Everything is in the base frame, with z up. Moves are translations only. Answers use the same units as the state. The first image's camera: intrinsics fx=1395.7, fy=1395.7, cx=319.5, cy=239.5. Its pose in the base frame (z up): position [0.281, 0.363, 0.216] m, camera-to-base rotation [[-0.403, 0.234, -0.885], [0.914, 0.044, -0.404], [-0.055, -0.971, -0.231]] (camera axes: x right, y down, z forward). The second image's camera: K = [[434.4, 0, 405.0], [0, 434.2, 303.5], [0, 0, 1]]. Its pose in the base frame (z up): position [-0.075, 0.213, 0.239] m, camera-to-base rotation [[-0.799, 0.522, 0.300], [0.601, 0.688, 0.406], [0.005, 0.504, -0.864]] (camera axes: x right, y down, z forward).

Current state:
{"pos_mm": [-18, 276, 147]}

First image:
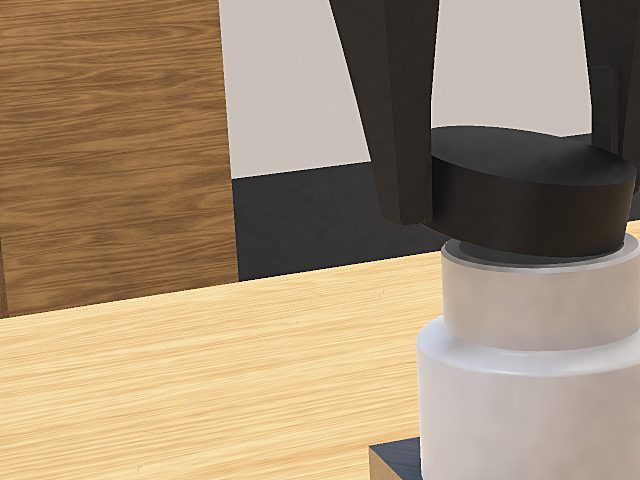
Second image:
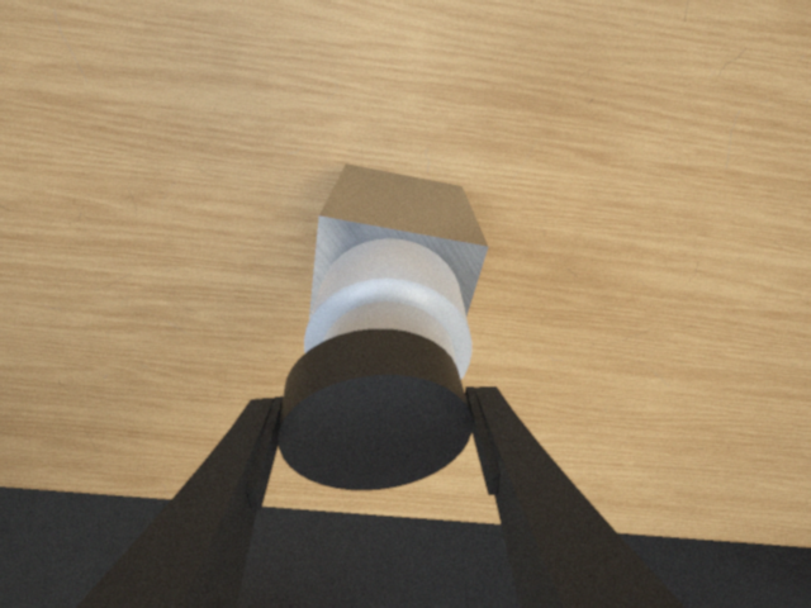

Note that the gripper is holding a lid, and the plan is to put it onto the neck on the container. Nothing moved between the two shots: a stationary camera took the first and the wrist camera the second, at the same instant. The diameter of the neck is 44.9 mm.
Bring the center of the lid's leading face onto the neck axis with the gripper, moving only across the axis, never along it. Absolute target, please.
[-17, 282, 147]
